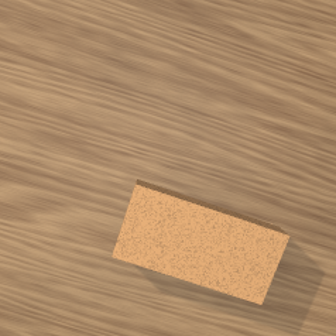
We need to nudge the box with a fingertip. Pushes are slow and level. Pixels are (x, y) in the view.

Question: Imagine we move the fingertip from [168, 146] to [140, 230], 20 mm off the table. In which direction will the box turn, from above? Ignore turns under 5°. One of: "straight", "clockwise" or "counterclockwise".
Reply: counterclockwise
